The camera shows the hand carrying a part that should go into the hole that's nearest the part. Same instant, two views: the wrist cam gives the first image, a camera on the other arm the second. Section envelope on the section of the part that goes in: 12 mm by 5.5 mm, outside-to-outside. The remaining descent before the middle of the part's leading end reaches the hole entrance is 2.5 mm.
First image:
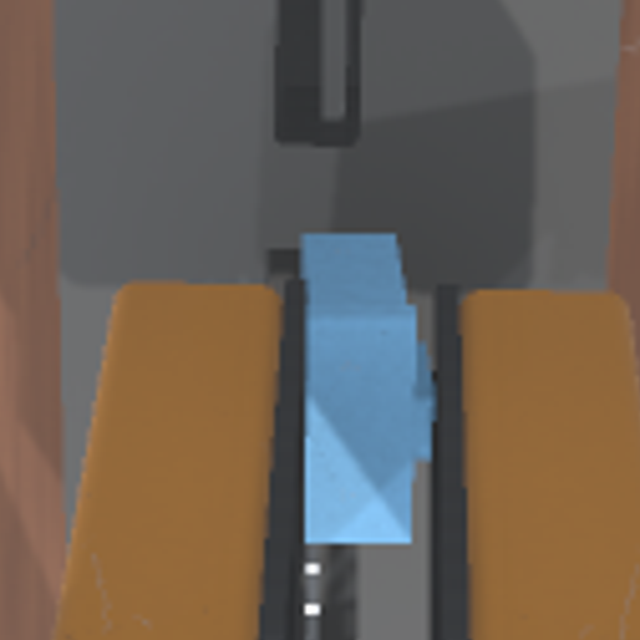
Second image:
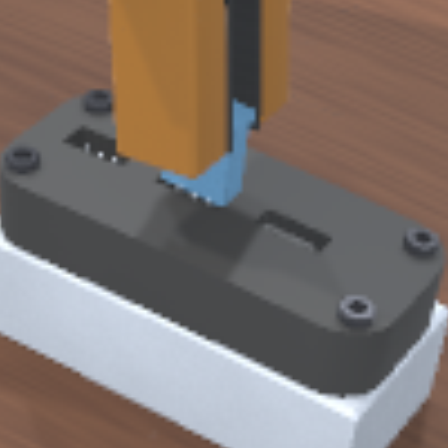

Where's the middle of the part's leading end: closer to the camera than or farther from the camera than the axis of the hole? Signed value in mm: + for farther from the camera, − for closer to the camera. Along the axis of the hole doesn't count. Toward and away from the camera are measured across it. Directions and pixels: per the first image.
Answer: -2.4
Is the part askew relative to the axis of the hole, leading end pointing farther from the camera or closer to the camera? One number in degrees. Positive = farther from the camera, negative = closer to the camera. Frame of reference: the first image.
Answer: +2
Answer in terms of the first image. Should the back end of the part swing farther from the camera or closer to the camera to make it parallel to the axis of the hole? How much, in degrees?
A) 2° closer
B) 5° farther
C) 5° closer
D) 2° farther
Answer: D
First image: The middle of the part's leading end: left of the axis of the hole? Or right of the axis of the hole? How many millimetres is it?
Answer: 2.0 mm right
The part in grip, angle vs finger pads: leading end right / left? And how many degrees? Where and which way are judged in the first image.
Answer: 3° left
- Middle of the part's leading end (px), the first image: (347, 325)
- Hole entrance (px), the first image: (314, 344)
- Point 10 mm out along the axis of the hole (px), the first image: (310, 408)
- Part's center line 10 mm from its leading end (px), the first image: (354, 383)
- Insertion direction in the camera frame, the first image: [0.02, -0.41, 0.91]
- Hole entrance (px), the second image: (194, 186)
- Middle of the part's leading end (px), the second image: (201, 185)
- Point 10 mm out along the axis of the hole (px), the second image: (199, 138)
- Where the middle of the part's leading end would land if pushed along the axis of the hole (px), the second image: (200, 197)
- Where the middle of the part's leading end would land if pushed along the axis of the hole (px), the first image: (347, 310)
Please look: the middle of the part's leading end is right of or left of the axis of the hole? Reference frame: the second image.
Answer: Right
